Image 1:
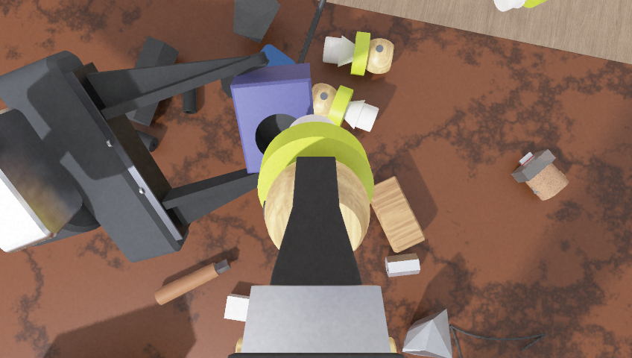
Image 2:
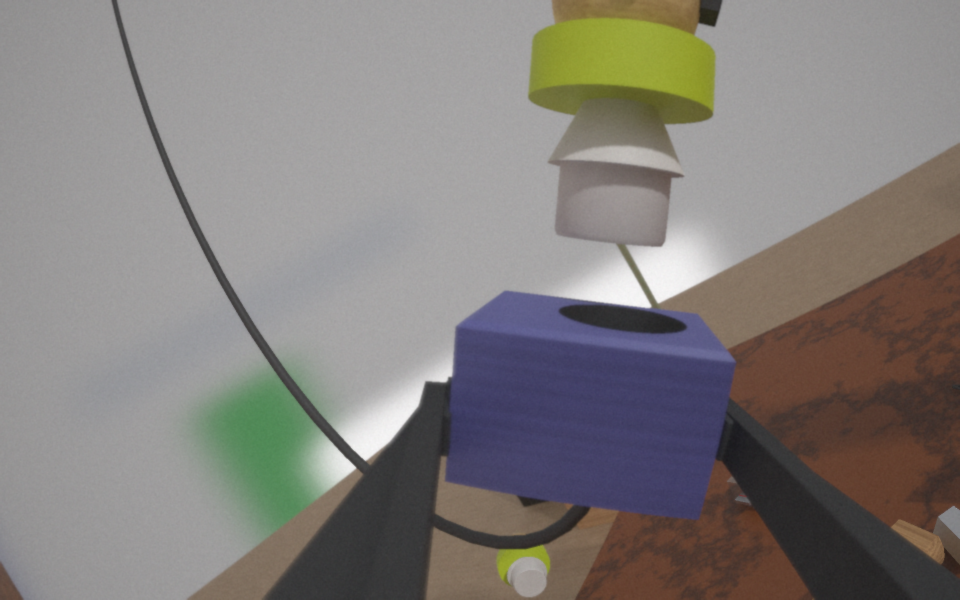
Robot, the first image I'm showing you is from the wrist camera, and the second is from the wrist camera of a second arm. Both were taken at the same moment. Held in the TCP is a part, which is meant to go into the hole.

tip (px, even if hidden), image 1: (313, 139)
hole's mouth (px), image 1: (281, 138)
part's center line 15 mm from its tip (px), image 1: (313, 153)
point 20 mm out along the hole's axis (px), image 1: (279, 155)
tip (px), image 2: (609, 240)
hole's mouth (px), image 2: (623, 317)
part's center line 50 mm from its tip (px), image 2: (624, 37)
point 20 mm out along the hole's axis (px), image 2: (634, 222)
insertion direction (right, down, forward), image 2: [-0.08, 0.98, 0.18]
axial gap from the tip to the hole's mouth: 15.1 mm
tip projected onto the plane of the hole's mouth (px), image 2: (602, 301)
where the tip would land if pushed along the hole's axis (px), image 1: (312, 127)
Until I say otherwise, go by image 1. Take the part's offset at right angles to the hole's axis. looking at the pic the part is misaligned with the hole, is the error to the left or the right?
to the right
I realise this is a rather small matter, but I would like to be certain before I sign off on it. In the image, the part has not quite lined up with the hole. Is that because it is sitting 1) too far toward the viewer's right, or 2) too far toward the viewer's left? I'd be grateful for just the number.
1
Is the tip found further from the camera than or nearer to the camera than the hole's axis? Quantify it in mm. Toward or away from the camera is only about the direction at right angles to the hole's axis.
nearer, 7.1 mm
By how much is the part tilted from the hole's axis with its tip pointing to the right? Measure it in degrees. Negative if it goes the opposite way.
0
